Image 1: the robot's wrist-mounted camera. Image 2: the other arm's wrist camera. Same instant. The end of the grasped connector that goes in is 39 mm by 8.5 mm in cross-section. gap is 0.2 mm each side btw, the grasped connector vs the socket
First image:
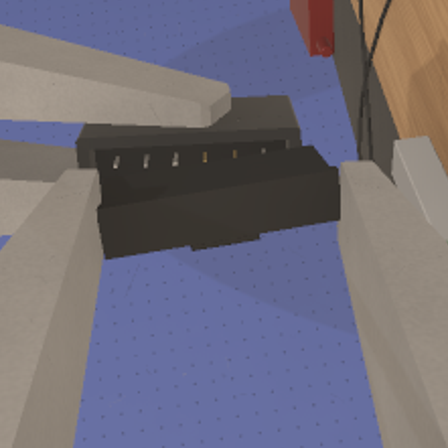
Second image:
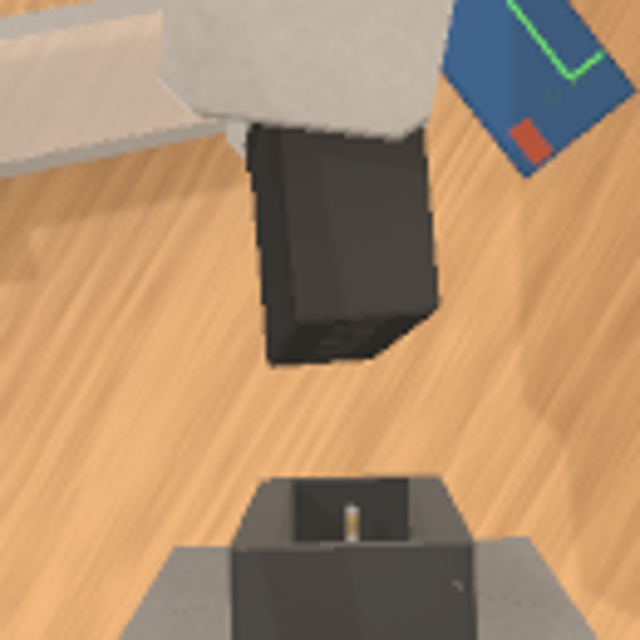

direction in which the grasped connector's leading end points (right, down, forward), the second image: [0.09, 1.00, -0.02]
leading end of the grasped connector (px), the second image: [342, 344]
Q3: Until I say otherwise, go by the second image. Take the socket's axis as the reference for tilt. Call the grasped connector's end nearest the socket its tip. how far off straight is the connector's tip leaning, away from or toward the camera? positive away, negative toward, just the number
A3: -5.4°
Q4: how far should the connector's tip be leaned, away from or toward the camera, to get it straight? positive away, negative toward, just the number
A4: +5.4°
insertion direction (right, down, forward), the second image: [0.02, 1.00, 0.07]
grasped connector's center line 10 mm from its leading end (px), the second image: [329, 198]
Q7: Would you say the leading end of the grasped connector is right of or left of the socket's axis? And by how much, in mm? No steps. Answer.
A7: 0.3 mm left
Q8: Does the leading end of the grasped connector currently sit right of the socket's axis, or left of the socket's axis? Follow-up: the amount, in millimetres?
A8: 0.3 mm left
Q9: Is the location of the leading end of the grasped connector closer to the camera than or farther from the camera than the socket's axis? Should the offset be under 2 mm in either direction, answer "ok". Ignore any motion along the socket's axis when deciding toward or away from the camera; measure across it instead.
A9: farther
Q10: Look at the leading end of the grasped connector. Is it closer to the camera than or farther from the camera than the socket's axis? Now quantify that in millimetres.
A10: 4.3 mm farther
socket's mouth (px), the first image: [190, 165]
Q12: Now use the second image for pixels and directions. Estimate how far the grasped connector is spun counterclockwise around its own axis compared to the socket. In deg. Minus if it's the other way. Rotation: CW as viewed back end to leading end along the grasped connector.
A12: 5.0
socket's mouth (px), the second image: [350, 506]
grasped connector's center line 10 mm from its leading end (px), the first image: [217, 200]
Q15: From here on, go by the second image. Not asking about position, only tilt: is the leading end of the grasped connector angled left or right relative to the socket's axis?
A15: right
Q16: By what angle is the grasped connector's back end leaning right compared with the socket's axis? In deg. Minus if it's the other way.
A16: -3.5
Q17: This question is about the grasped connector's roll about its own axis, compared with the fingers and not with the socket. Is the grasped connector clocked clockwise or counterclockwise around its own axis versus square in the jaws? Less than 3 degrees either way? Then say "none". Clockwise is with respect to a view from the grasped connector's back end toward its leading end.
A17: counterclockwise
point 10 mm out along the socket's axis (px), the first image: [188, 184]
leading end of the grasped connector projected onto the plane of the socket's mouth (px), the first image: [211, 163]
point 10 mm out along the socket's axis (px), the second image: [346, 355]
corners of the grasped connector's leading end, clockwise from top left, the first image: [103, 178], [311, 144], [316, 187], [111, 221]
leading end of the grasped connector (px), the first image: [211, 182]
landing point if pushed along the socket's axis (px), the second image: [346, 499]
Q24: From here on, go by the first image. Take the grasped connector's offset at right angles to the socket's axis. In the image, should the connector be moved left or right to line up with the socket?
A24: Left
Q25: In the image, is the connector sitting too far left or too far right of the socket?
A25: Right
